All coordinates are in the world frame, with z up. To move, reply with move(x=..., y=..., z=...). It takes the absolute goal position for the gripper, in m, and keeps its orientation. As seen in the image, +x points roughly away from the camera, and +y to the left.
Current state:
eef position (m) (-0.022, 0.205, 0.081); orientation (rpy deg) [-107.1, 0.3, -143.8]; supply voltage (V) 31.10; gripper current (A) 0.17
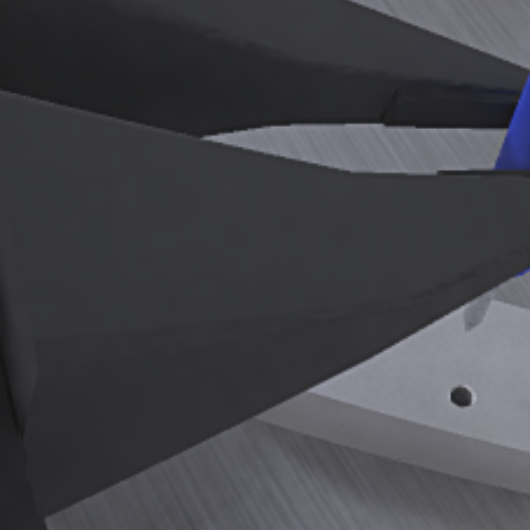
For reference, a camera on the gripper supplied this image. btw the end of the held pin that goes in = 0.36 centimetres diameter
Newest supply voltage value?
31.10 V
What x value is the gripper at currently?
-0.022
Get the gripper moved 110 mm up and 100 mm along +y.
move(x=-0.022, y=0.305, z=0.191)
